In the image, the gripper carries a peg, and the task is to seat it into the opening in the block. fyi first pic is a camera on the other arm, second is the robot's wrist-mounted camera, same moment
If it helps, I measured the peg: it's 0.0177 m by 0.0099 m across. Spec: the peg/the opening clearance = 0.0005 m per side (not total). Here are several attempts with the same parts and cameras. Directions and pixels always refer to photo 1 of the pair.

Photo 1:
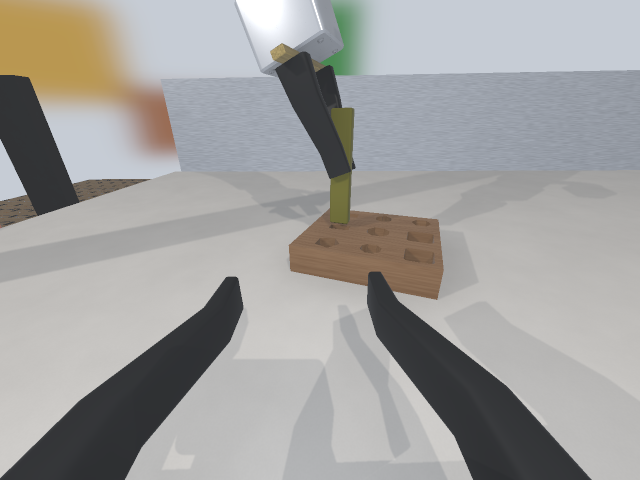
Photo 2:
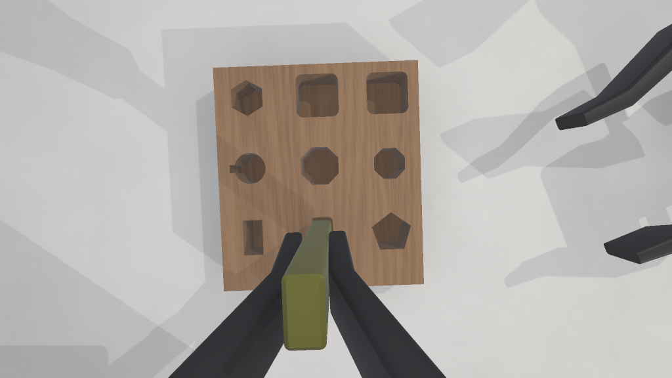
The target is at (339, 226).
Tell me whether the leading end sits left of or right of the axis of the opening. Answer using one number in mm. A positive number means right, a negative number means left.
0
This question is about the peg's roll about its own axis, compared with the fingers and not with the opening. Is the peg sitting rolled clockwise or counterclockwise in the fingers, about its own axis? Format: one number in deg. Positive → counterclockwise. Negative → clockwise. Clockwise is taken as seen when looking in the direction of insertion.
0
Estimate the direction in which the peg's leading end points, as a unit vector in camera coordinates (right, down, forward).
[0.01, 0.91, 0.42]
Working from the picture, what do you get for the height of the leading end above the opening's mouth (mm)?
5

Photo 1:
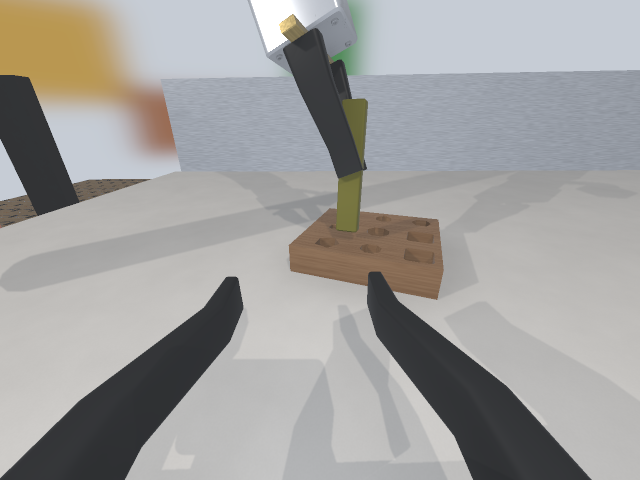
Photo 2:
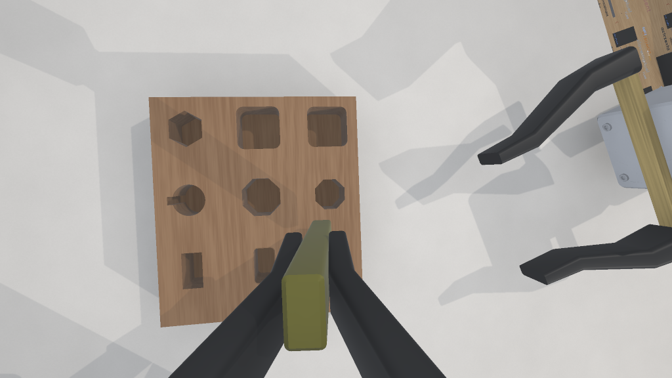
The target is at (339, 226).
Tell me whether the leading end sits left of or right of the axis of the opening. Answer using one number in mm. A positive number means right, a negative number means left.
7
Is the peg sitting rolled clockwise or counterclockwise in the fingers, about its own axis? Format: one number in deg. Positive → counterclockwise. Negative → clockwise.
0
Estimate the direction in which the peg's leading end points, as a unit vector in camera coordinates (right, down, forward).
[-0.03, 0.96, 0.29]
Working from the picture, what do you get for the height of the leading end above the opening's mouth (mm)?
10

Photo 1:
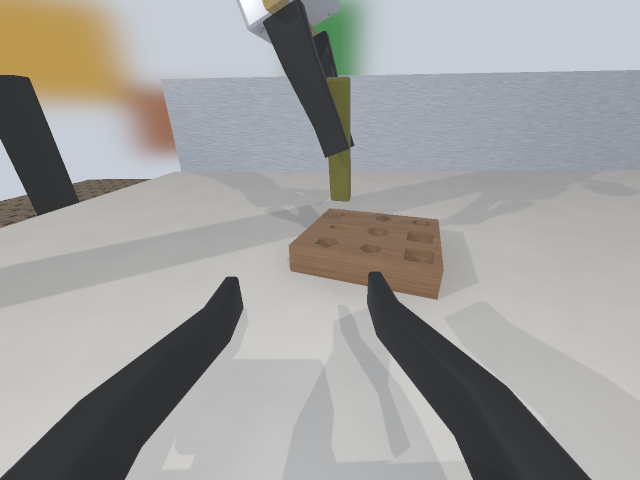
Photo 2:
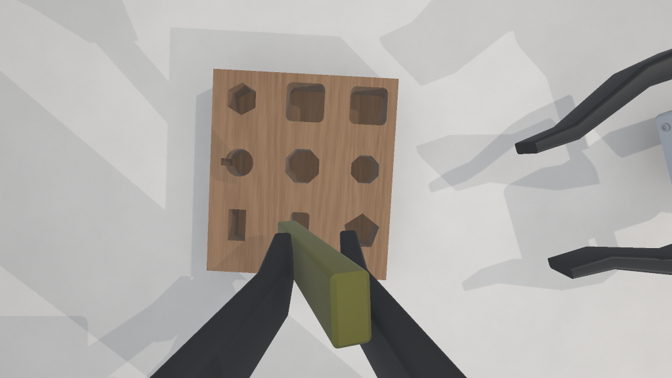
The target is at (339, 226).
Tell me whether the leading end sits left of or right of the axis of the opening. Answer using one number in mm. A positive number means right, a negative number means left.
0
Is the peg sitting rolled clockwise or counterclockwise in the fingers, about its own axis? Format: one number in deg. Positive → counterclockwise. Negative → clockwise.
0
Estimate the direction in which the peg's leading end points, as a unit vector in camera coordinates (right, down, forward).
[0.08, 0.75, 0.66]
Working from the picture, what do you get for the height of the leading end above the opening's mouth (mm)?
27

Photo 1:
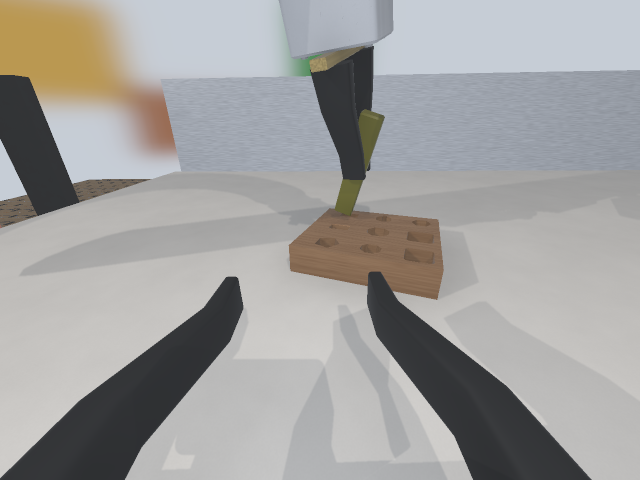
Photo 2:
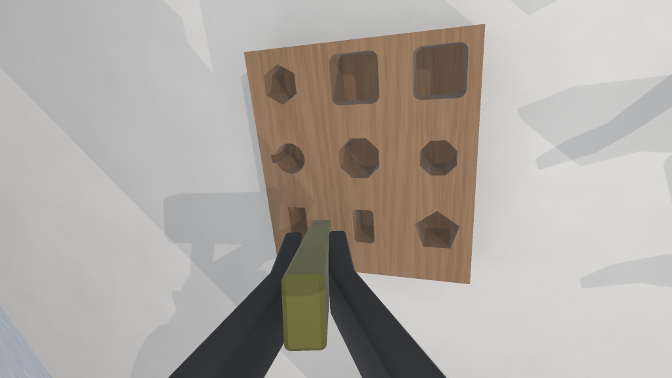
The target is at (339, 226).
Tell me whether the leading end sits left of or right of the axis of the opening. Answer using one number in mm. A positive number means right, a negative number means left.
3
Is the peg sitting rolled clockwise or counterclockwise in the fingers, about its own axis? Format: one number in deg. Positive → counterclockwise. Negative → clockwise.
0
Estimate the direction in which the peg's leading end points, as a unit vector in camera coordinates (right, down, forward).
[-0.16, 0.66, 0.74]
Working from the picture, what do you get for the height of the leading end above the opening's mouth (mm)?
10

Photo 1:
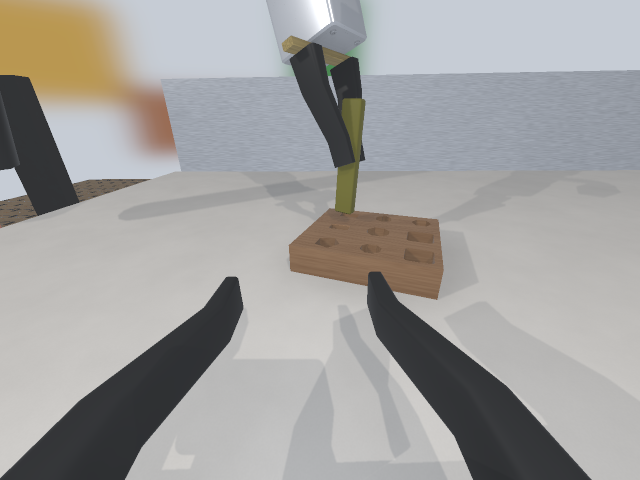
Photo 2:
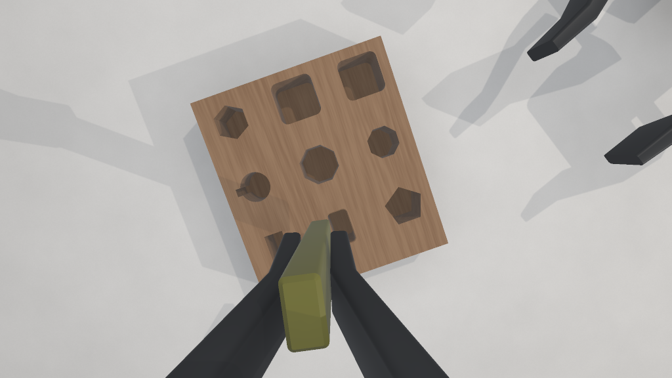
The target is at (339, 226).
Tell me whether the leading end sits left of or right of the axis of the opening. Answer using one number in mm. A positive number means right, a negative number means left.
4
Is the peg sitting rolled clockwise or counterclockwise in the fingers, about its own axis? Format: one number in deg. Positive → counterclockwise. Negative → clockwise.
6
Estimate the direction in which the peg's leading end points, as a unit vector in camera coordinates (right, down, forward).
[-0.04, 0.90, 0.43]
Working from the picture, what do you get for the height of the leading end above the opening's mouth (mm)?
12

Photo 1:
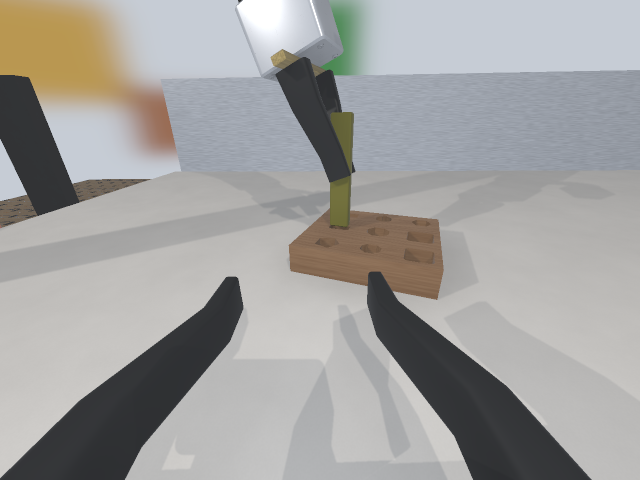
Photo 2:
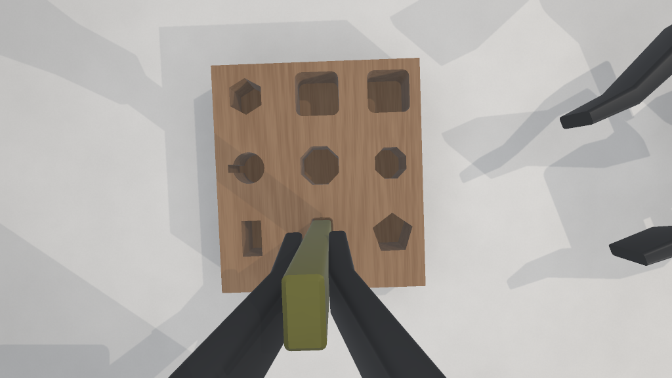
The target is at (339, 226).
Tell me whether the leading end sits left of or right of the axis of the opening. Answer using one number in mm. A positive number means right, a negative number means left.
0
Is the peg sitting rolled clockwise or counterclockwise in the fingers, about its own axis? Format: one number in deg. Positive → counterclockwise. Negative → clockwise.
0
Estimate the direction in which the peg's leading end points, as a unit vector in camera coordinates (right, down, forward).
[0.01, 0.91, 0.42]
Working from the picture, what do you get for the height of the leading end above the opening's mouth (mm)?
2
